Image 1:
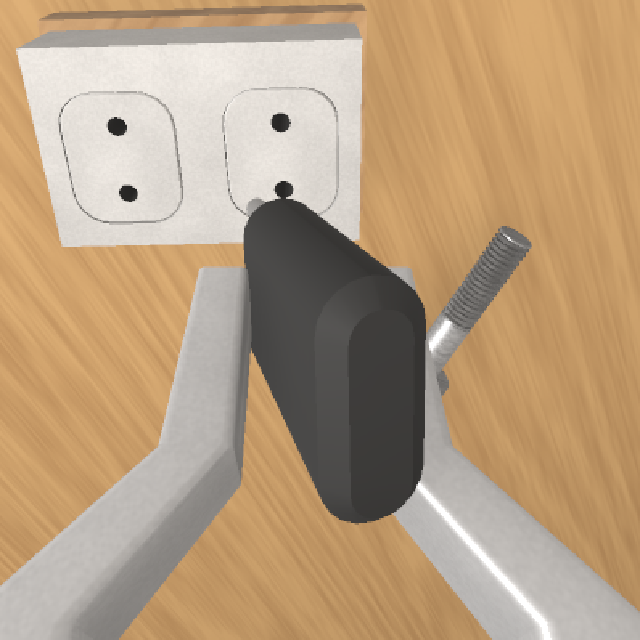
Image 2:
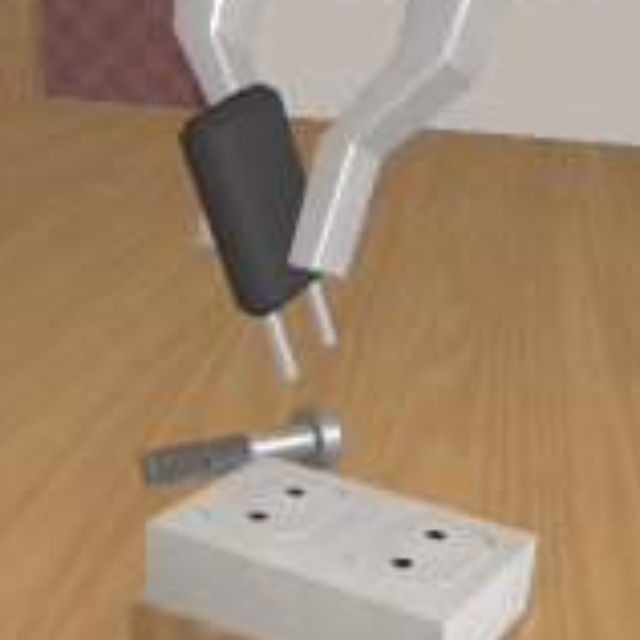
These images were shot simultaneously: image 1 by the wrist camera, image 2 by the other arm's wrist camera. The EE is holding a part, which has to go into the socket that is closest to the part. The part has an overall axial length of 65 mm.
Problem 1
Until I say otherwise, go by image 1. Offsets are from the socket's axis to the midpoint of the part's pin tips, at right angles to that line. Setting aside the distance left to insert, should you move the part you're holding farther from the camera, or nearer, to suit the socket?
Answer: Nearer

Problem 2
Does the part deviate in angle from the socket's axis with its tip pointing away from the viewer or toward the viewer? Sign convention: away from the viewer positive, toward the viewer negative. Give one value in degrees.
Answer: +15.0

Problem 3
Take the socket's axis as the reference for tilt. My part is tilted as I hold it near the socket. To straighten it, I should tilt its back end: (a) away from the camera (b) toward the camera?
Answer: a

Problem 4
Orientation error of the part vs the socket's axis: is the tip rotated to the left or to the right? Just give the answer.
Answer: left

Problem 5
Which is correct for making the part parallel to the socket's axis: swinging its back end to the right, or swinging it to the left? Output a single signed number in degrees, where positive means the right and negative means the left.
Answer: -14.8

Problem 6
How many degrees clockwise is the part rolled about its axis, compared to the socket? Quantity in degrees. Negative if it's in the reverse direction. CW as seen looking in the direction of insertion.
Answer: +1.5
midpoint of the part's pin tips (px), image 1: (258, 251)
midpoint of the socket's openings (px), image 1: (282, 157)
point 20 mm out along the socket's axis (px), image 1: (279, 188)
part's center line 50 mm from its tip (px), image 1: (336, 357)
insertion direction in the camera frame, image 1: [0.00, -0.44, 0.90]
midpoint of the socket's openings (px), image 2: (276, 503)
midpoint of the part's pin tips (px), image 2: (310, 361)
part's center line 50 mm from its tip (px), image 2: (247, 168)
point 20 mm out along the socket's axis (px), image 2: (280, 433)
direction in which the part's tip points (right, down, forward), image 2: [0.31, 0.82, 0.47]
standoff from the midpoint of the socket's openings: 38.8 mm
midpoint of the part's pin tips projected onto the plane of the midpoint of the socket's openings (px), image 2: (301, 500)
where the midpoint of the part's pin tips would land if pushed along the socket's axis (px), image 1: (268, 177)
